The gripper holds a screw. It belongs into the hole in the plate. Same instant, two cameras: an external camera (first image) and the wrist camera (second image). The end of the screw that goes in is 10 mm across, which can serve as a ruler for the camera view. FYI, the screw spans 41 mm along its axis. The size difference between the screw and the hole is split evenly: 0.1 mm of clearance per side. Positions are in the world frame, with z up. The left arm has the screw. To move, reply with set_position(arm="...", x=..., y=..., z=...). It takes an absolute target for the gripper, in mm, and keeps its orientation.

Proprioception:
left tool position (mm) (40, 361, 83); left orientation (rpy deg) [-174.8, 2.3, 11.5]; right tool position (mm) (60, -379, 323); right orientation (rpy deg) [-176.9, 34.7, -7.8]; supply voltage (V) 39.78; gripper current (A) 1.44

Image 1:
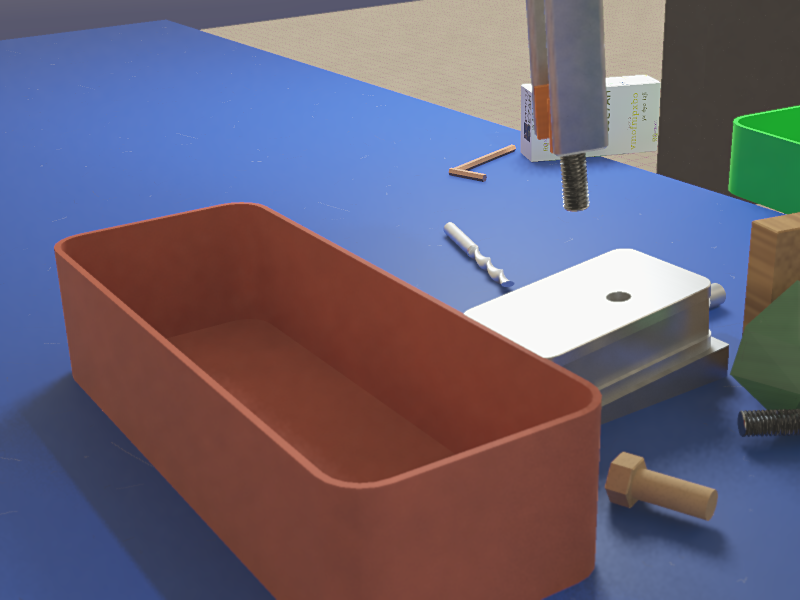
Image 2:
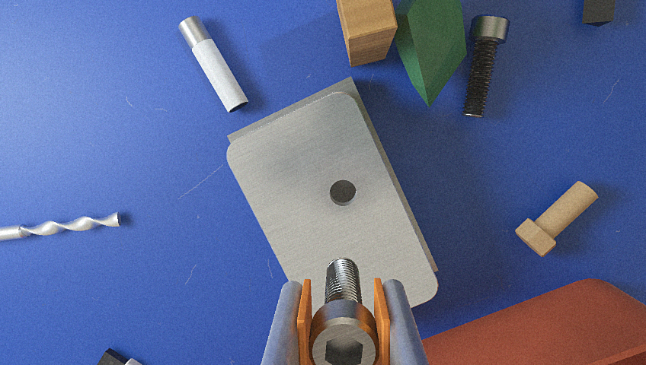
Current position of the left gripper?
(40, 361, 83)
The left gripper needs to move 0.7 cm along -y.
set_position(arm="left", x=40, y=354, z=83)
